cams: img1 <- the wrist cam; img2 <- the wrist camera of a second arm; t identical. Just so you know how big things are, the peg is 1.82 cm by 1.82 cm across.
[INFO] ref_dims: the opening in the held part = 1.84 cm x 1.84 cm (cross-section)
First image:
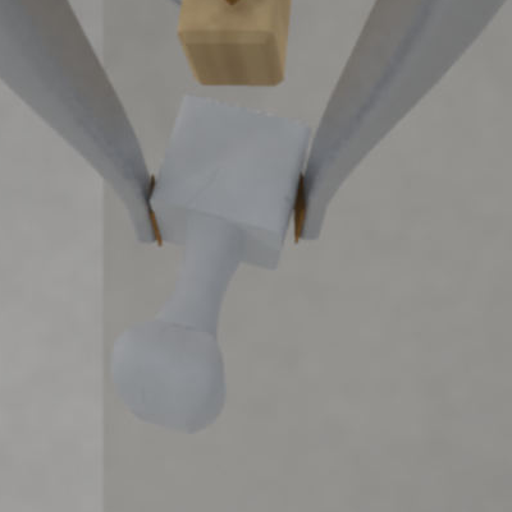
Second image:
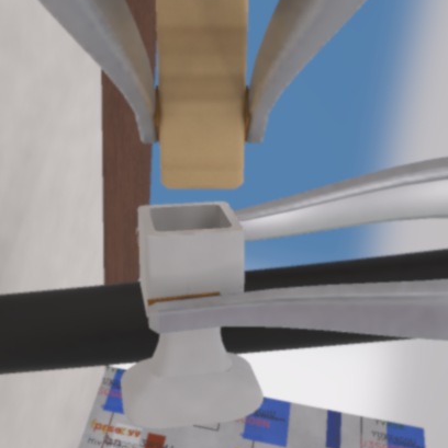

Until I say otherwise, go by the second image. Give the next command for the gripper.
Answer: Swing the held part's tail end 10° away from the camera, pivoting on its leading end. Turn it 9° counterclockwise, as seen from its tail end. Shift the held part 3.2 mm right and 3.9 mm towards the camera. Then slide it straight on.
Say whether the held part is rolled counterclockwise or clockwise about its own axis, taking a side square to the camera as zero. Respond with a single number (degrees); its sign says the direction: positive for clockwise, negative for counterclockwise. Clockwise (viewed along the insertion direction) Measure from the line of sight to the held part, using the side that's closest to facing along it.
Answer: 8
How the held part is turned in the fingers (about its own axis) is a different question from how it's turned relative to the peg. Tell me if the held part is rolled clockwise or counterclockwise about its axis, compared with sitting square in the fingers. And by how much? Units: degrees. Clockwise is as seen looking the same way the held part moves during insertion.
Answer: 0°
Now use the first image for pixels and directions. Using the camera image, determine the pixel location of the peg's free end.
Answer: (231, 65)
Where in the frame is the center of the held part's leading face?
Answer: (247, 136)
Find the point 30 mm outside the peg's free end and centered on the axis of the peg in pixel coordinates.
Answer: (214, 211)
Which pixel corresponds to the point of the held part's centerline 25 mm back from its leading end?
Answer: (210, 258)
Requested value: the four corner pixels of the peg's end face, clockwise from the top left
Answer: (185, 43), (265, 43), (274, 86), (201, 85)
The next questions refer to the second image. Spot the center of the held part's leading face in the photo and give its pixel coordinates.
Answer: (188, 217)
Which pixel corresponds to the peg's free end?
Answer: (202, 174)
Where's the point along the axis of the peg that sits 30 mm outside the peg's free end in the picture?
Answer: (202, 283)
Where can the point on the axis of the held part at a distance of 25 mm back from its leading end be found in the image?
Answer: (189, 310)
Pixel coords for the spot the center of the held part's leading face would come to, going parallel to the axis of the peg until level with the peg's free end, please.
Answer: (188, 167)
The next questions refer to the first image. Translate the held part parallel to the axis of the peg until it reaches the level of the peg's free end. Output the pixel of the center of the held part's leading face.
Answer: (254, 74)
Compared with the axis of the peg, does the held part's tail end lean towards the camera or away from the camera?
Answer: away
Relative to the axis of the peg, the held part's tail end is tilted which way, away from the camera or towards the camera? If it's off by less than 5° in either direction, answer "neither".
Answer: neither
